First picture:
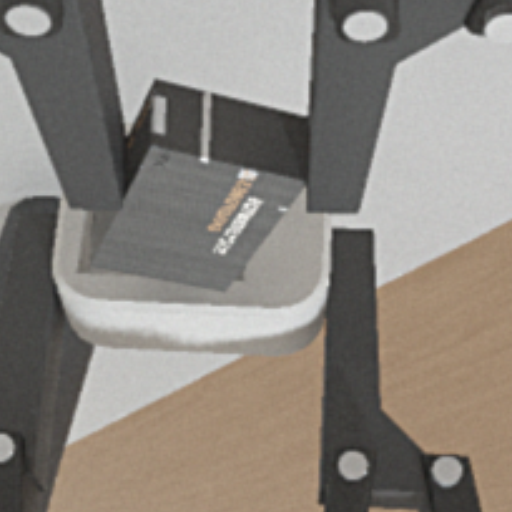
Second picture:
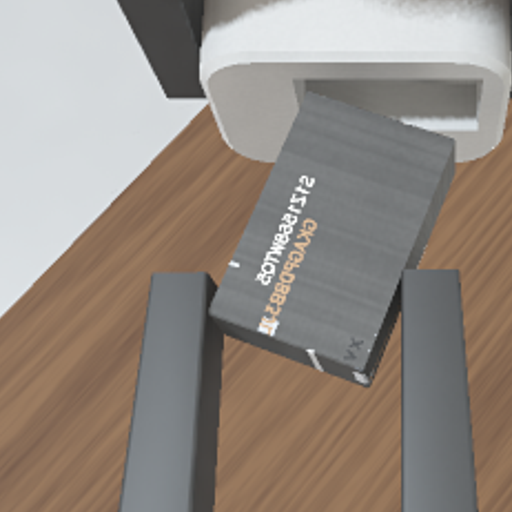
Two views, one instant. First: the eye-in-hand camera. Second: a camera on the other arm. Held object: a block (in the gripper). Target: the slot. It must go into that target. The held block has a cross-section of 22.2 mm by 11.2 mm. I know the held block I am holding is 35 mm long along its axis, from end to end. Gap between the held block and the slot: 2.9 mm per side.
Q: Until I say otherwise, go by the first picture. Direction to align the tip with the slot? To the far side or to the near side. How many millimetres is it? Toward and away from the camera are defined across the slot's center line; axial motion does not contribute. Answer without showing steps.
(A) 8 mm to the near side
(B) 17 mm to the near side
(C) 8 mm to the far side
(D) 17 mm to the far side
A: C

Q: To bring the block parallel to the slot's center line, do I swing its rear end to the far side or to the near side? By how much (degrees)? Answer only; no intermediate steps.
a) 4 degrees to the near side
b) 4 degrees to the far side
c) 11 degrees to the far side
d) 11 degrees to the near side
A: b

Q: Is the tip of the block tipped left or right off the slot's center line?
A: Left
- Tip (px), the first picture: (160, 249)
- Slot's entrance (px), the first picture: (164, 233)
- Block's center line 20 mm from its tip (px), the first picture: (198, 185)
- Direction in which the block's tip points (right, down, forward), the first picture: [-0.37, 0.34, 0.87]
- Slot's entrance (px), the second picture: (389, 105)
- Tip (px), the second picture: (383, 131)
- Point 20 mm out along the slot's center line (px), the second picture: (388, 228)
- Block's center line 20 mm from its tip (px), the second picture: (331, 255)
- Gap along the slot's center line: 8 mm
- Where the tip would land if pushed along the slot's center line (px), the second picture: (384, 81)
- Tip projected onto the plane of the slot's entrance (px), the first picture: (164, 273)

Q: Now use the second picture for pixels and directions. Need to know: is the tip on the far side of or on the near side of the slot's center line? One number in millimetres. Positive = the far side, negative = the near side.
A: -8

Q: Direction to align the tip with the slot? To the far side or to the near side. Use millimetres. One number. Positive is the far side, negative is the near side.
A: 8
